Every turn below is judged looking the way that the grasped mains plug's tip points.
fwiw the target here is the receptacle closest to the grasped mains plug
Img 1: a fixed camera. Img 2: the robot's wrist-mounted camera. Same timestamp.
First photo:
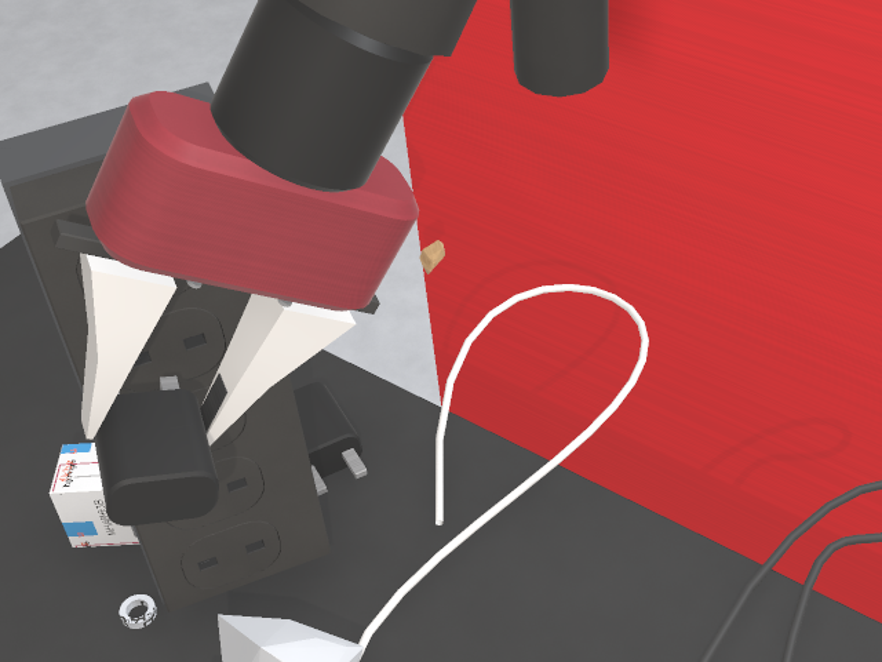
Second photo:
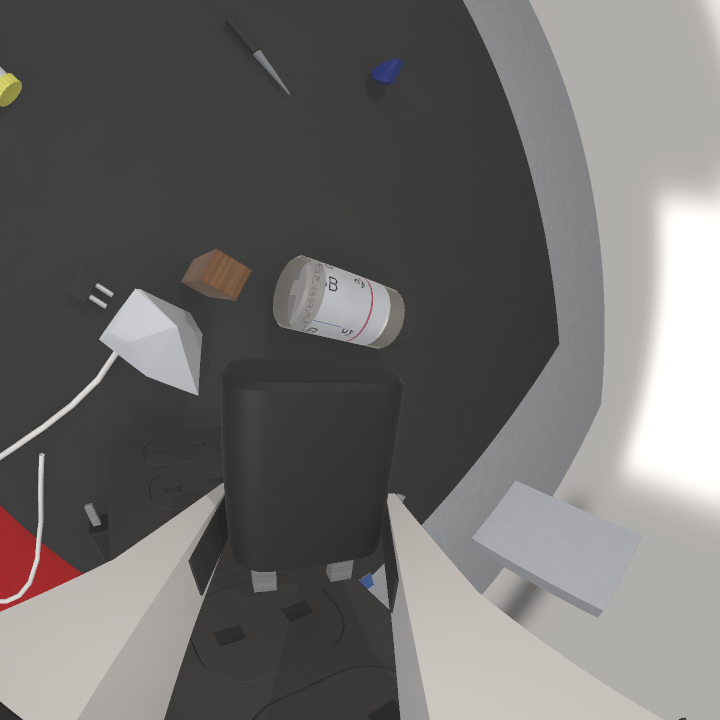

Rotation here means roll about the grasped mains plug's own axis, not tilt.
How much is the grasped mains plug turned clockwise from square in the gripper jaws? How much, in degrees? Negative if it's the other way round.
-21

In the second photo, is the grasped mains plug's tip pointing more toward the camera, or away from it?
Away
